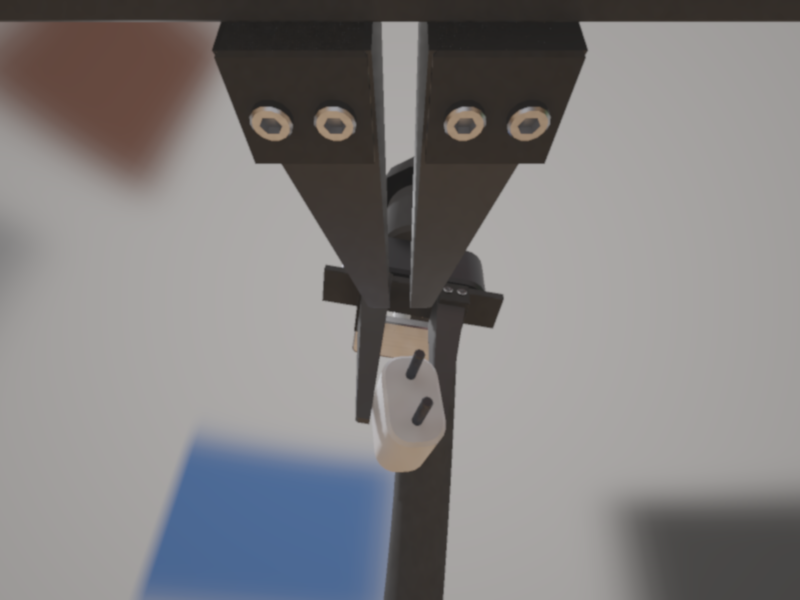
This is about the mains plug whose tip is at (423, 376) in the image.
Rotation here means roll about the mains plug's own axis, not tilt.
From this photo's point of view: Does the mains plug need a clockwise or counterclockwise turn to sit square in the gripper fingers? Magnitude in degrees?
clockwise, 13 deg
